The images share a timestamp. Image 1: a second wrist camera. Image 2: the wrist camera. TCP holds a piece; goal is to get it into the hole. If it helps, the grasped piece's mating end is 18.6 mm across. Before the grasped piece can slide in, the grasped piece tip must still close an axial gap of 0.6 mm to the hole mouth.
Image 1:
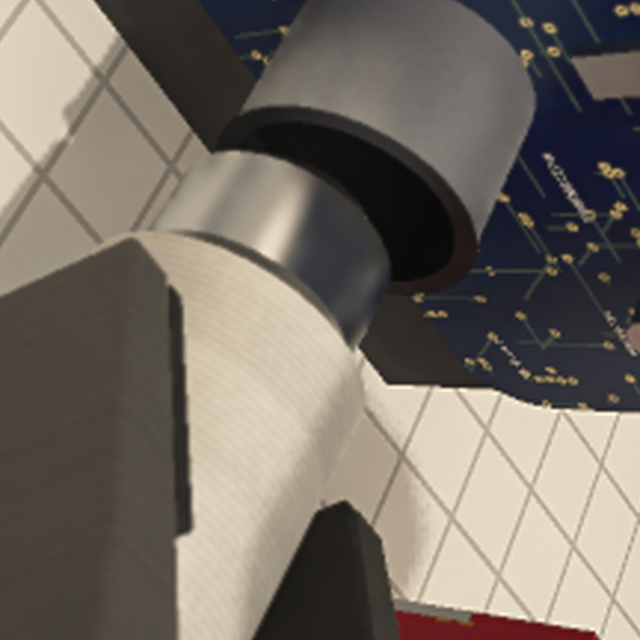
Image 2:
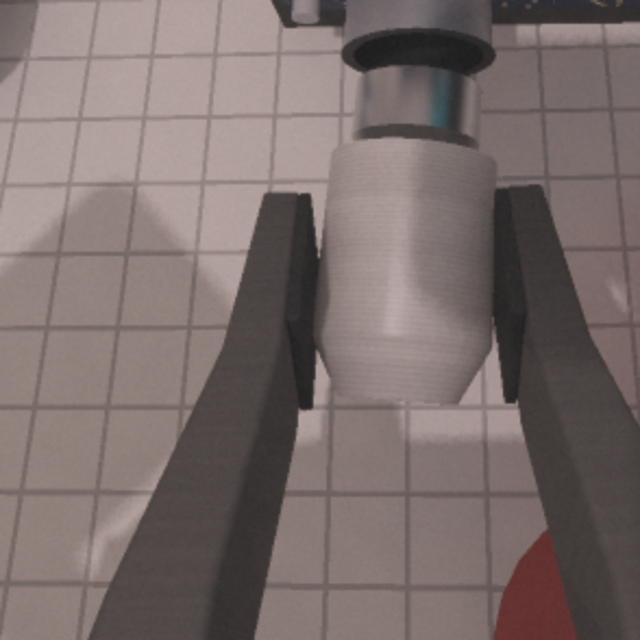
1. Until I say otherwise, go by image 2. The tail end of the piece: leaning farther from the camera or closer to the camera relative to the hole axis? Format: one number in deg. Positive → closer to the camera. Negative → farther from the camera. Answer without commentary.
1
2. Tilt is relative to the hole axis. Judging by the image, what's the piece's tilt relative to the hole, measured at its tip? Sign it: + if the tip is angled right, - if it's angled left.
3°
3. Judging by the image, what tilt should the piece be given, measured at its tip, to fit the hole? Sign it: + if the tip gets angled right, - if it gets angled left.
-3°
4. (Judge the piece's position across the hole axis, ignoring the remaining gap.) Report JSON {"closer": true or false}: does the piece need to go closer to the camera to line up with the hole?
{"closer": true}
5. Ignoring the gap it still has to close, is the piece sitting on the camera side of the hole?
No
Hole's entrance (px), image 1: (342, 203)
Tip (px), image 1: (296, 211)
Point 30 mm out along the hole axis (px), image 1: (173, 529)
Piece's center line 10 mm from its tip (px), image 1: (243, 302)
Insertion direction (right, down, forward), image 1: [0.45, -0.68, 0.57]
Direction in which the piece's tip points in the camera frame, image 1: [0.46, -0.64, 0.62]
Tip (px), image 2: (420, 70)
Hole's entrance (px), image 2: (418, 56)
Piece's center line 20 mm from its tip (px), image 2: (411, 203)
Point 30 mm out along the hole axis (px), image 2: (416, 270)
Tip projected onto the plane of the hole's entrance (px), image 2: (420, 67)
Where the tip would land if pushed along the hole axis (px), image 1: (299, 206)
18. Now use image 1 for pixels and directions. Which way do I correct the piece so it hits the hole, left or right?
right
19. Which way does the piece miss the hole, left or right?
left
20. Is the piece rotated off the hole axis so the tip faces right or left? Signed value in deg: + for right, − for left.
2
